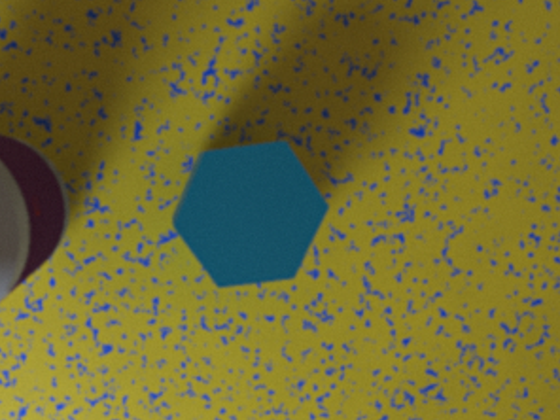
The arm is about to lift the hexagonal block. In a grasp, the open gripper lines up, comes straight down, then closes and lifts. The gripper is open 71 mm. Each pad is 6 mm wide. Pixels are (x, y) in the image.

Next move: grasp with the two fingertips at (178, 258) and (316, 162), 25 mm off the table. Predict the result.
It's held firmly, and lifts cleanly.
